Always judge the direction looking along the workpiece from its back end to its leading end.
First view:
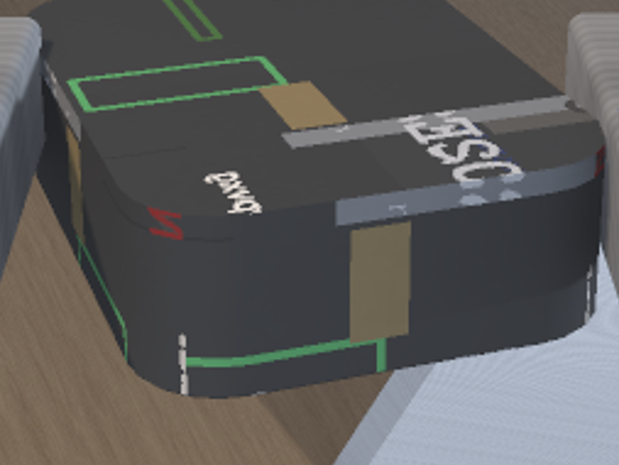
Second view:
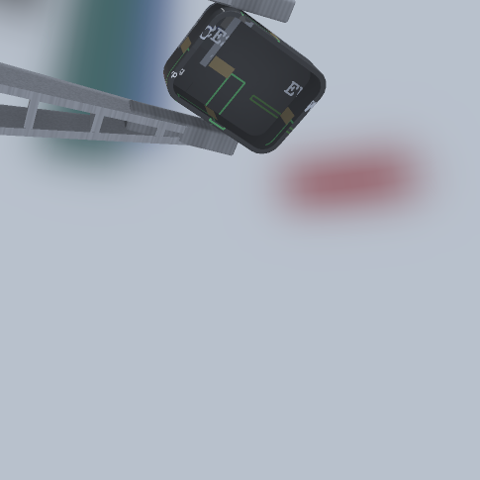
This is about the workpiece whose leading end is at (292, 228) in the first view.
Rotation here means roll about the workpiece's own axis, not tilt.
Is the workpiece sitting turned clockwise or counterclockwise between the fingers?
counterclockwise
